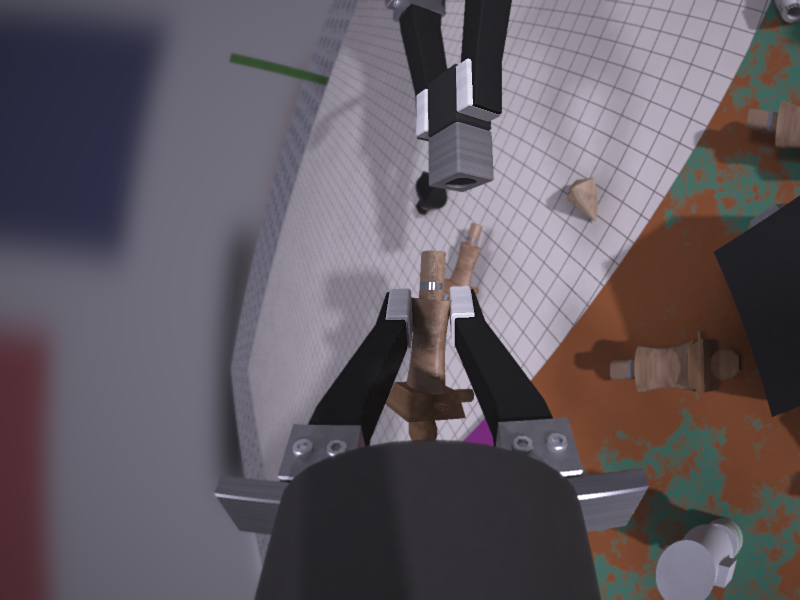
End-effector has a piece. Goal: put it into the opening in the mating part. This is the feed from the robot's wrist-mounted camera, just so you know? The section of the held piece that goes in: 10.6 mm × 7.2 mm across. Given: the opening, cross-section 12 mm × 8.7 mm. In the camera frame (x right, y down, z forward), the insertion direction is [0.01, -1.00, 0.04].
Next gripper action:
Swing the piece's back end 3° to the right and 3° nearer to the camera, pivoting on its leading end. Roll it 8° clockwise, as seen from its back end. Shift the piece 9.9 mm to the right and 10.0 mm nearer to the camera. Then push it straight in.
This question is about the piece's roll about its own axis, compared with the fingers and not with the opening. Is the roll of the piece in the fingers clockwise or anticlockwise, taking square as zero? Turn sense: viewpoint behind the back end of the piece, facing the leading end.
Clockwise
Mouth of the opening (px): (460, 183)
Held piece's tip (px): (433, 251)
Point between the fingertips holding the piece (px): (430, 303)
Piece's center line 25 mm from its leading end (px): (429, 320)
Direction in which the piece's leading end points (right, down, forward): [0.06, -1.00, -0.02]
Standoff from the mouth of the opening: 22.9 mm
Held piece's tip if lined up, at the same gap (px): (461, 247)
